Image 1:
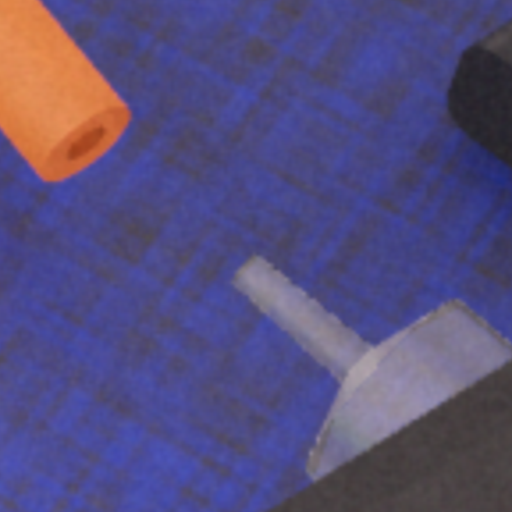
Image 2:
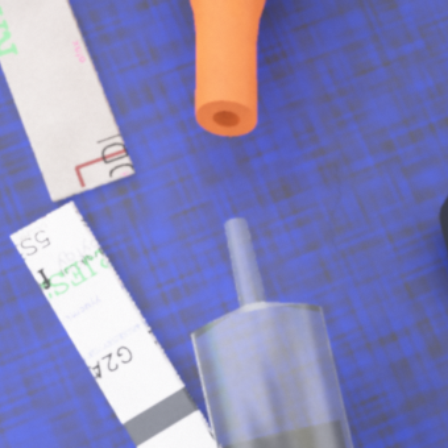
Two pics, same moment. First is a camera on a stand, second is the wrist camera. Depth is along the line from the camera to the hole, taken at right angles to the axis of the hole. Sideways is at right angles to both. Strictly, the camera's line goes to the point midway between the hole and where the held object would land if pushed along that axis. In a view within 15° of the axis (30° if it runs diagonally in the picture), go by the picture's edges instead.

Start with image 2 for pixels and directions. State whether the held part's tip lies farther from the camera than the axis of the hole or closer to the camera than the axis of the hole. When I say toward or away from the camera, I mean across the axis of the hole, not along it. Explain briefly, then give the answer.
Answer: Image 2: tip at [235, 222], hole at [226, 119]
Image 1: tip at [244, 268], hole at [85, 144]
Let g be the gap along the axis, d the offset away from image 2's camera, and s the offset to the right in image 2
s ≈ 1.5 mm
In image 2 it looks 15.5 mm out along the axis: 0.85 g + 0.52 d = 15.5
In image 1 it looks 4.2 mm across the axis (right is positive): -0.53 d + 0.85 s = 4.2
Solving: g = 21.6 mm, d = -5.5 mm
Answer: Closer
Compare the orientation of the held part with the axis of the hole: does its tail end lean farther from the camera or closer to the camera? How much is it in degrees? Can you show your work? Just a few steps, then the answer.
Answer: If it were straight, the held part would be seen about 68° from end-on
It's seen about 69° from end-on
Its tail end leans 69 - 68 = 1° farther from the camera, so its tip points closer to the camera
Answer: Farther, 1 degree
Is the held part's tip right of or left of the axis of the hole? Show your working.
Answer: Tip at [235, 222], hole at [226, 119]
Gap along the axis ≈ 21.6 mm
Pushed straight in, it lands at [235, 100]
Its miss has a component of 8.7 px right
Scale that way ≈ 5.73 px/mm
Offset = 8.7 / 5.73 = 1.5 mm
Answer: Right
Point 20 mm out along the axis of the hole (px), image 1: [207, 293]
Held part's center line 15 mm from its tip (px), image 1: [362, 369]
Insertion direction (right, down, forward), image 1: [-0.54, -0.73, 0.42]
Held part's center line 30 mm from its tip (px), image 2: [273, 395]
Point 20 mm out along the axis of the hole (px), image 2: [226, 225]
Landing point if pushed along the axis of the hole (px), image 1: [110, 106]
